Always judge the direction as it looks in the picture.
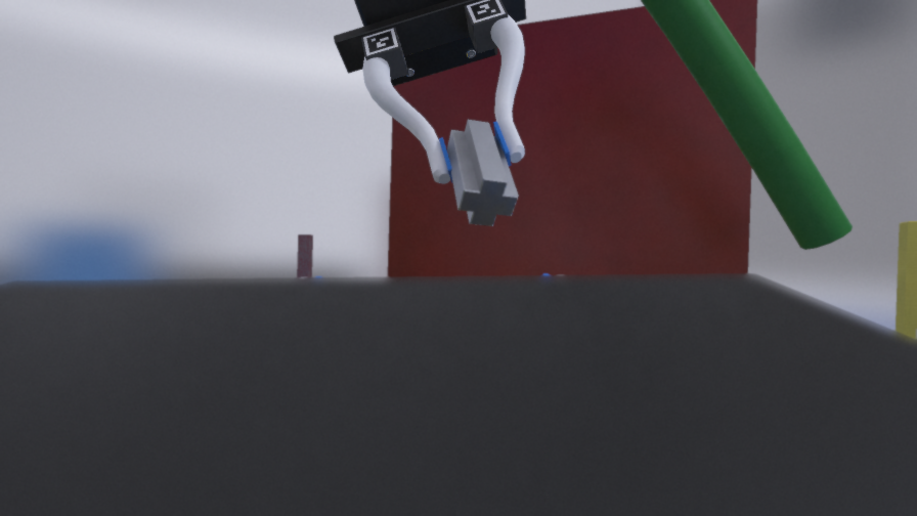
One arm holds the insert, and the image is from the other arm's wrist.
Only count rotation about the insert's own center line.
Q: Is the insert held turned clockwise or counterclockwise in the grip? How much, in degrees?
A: Clockwise, 26°
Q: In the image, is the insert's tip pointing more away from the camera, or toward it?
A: Toward
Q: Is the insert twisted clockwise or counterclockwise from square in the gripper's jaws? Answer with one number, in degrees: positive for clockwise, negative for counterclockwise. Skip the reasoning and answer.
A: 26
